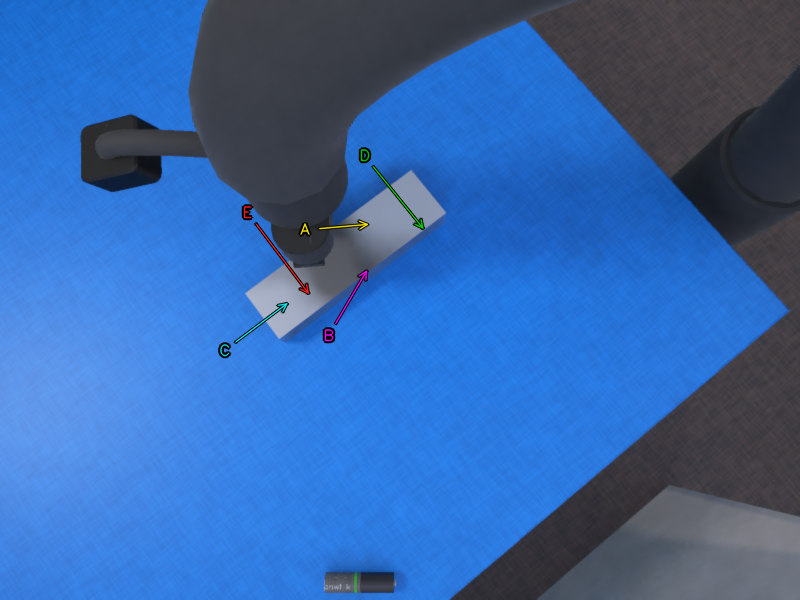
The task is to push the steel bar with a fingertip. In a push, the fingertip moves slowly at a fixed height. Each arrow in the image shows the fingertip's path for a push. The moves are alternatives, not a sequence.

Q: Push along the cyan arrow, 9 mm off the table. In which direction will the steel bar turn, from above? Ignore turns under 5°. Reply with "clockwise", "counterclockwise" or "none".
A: none

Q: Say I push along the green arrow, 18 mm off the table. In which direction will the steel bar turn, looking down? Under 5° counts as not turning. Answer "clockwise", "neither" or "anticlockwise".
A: clockwise

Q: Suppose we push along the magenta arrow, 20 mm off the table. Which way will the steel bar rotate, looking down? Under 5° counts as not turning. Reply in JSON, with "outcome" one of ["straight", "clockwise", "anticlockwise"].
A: {"outcome": "straight"}
